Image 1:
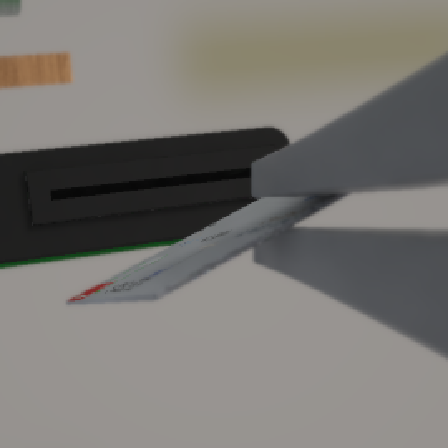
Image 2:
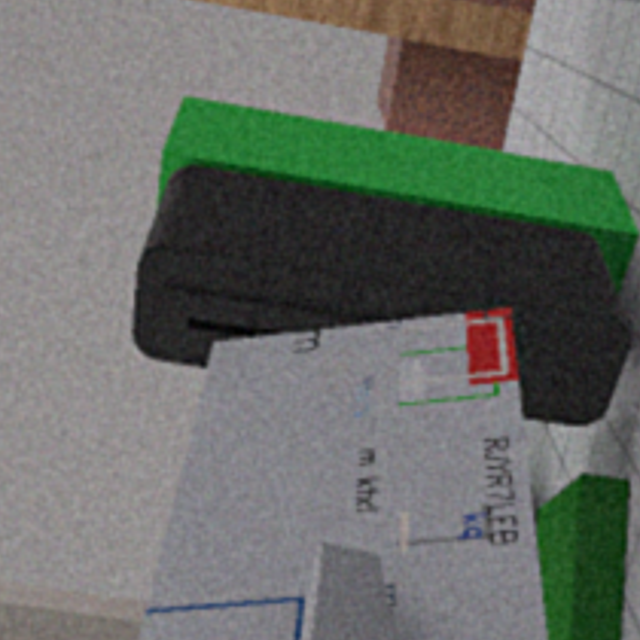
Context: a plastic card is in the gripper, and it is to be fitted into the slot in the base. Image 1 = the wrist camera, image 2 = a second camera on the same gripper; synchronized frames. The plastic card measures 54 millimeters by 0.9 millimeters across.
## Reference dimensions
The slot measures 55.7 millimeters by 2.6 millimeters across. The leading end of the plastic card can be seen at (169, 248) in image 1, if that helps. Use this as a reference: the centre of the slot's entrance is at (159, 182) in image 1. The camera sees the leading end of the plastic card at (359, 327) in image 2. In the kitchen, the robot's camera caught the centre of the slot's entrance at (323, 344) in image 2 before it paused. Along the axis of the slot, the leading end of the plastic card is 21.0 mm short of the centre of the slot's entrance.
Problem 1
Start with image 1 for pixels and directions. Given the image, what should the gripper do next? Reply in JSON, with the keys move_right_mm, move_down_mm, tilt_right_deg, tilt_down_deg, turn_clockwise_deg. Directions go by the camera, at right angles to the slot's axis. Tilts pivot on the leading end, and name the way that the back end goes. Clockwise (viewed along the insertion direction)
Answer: {"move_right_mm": 2.2, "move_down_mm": -17.3, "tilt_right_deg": -1, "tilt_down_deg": 3, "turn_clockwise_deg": 19}
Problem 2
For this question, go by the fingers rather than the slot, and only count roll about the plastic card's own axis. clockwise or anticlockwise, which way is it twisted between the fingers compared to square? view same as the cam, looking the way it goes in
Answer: anticlockwise
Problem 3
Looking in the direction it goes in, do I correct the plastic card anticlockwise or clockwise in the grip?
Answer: clockwise
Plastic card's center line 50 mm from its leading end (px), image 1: (240, 228)
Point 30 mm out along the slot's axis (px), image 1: (188, 170)
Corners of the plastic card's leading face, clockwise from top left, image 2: (221, 340), (501, 308), (502, 313), (222, 345)
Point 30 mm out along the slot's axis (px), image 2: (317, 427)
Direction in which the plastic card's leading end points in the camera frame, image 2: [0.06, -0.62, 0.78]
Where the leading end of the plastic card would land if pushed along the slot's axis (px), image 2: (360, 274)
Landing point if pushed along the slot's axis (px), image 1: (150, 249)
